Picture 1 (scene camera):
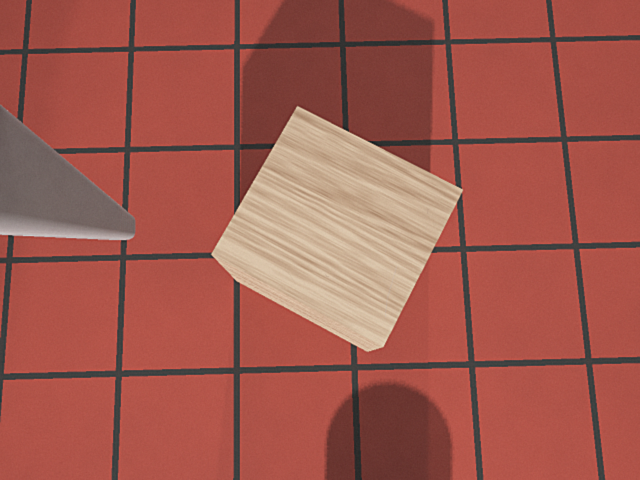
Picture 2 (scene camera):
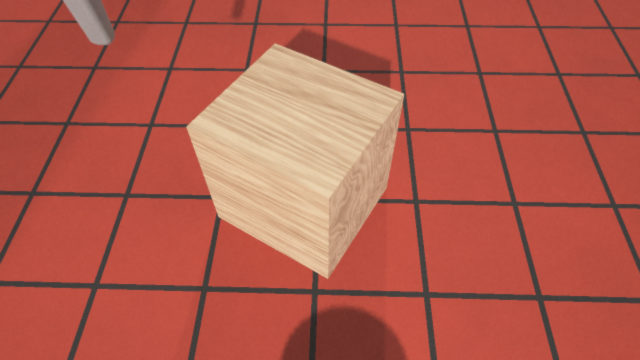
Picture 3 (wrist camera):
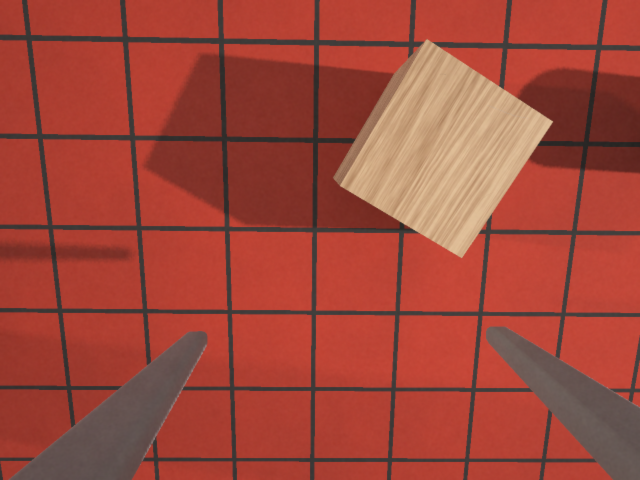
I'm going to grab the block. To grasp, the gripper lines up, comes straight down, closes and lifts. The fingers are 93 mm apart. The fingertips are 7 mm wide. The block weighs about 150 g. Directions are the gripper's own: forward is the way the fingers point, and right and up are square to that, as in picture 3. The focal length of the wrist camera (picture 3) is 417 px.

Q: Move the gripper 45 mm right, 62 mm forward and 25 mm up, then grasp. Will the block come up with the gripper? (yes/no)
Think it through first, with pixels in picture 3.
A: Open fingertips: [334, 229] and [532, 226]
Their height above the table: 43 mm
Way in: clear.
The fingers overlap it by 23 mm from their tips.
They meet a corner or a slope.
That's too steep for friction to hold.
Answer: no
